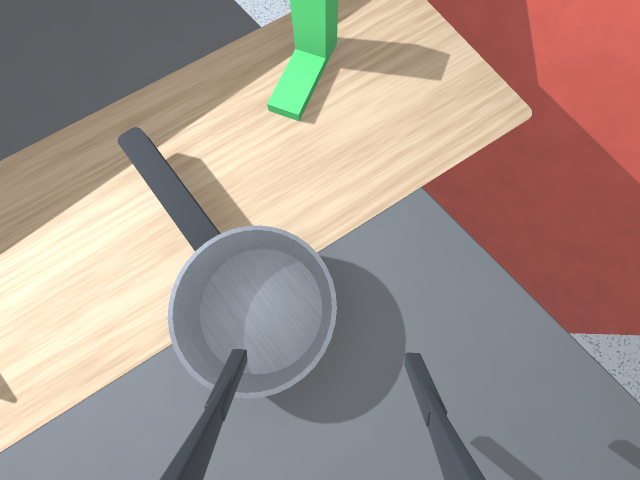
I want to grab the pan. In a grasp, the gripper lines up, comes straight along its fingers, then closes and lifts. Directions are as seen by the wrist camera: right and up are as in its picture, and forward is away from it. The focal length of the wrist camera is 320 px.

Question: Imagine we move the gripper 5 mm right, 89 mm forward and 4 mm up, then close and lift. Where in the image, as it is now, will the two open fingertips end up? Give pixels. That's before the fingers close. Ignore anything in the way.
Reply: (279, 309) and (380, 311)

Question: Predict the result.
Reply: It swings in the fingers, since they grip too far from its center of mass.
